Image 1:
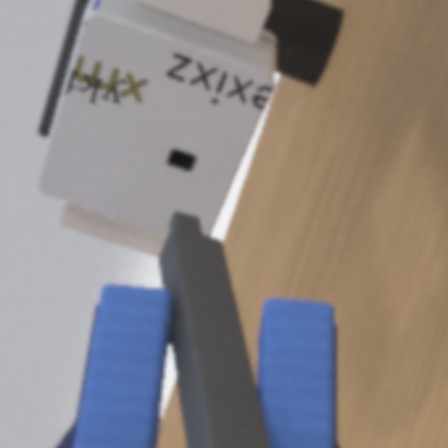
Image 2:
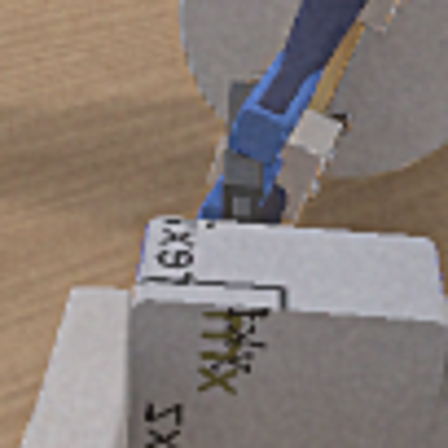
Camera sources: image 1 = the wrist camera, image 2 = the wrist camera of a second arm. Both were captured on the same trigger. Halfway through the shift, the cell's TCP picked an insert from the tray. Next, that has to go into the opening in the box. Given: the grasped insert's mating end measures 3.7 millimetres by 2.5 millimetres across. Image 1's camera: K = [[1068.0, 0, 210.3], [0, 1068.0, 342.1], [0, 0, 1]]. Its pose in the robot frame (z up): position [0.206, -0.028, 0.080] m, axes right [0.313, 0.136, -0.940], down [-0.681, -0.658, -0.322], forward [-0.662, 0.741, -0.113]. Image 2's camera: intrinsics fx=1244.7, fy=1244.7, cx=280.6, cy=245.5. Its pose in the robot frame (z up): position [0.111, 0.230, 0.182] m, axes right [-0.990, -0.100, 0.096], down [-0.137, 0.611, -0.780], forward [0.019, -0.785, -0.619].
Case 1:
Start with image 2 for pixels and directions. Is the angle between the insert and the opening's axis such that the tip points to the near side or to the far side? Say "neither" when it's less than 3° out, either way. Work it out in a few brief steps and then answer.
Tip at [240, 226]
50 mm back along its center line: [244, 117]
If it were straight, that would be at [252, 69]
The difference has a component of 46.6 px to the far side
At about 4.98 px/mm, that's 46.6 / 4.98 = 9.4 mm
Its tail end leans asin(9.4 / 50) = 11° that way, so its tip points to the near side
So: near side
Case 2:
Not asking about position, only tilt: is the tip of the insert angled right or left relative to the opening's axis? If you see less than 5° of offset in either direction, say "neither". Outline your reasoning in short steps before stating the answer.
Tip at [240, 226]
50 mm back along its center line: [244, 117]
If it were straight, that would be at [252, 69]
The difference has a component of 6.4 px left
At about 5.59 px/mm, that's 6.4 / 5.59 = 1.1 mm
Its tail end leans asin(1.1 / 50) = 1° that way, so its tip points right
So: neither
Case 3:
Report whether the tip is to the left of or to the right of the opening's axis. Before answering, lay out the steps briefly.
Tip at [240, 226], opening at [294, 366]
Gap along the axis ≈ 30.2 mm
Pushed straight in, it lands at [230, 362]
Its miss has a component of 63.3 px left
Scale that way ≈ 8.05 px/mm
Offset = 63.3 / 8.05 = 7.9 mm
So: left
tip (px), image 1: [183, 220]
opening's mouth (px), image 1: [181, 160]
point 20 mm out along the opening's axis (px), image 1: [171, 226]
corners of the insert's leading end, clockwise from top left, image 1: [174, 210], [200, 216], [193, 231], [167, 225]
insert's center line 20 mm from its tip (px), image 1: [202, 315]
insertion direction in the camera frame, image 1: [0.05, -0.62, 0.78]
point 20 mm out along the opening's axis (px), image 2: [294, 272]
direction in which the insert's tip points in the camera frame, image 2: [0.02, 0.41, -0.91]
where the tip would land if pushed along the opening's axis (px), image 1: [198, 118]
